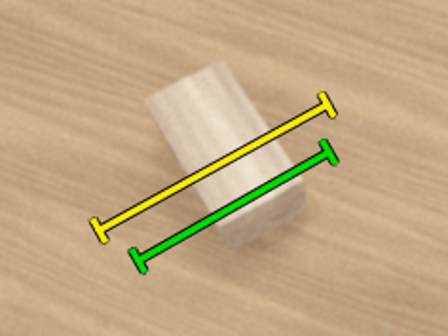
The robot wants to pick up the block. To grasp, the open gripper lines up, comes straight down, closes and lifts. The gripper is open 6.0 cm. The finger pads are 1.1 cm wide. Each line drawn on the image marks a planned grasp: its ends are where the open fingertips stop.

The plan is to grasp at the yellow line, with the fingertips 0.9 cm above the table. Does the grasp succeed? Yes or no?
Yes
